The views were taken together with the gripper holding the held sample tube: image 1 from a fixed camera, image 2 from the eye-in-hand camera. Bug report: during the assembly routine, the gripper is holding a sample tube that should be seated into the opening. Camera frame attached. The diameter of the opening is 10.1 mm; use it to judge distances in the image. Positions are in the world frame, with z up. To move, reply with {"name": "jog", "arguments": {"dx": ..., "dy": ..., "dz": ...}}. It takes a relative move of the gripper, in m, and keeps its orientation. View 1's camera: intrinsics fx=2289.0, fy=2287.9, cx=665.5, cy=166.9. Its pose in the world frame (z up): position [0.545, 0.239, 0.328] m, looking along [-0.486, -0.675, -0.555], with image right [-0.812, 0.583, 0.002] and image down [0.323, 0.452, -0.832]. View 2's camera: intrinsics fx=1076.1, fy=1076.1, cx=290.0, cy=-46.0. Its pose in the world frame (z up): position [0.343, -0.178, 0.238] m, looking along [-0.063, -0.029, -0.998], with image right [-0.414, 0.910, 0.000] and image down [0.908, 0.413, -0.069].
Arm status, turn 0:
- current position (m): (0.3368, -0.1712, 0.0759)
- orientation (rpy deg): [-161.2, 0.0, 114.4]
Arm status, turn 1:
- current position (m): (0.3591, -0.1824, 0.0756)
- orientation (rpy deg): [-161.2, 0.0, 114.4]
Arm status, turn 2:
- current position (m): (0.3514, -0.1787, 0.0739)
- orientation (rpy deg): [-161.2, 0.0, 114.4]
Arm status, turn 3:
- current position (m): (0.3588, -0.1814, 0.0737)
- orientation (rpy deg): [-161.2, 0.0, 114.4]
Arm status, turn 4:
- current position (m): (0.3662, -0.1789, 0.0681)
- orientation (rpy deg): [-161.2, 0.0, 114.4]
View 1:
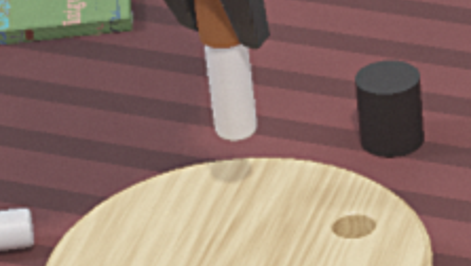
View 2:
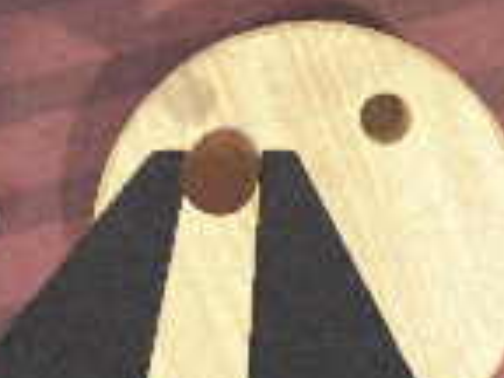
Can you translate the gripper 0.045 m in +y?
{"name": "jog", "arguments": {"dx": 0.0000, "dy": 0.0450, "dz": 0.0000}}
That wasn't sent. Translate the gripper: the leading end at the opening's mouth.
{"name": "jog", "arguments": {"dx": -0.0153, "dy": 0.0249, "dz": -0.0188}}
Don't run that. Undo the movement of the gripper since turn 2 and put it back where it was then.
{"name": "jog", "arguments": {"dx": -0.0148, "dy": 0.0002, "dz": 0.0058}}
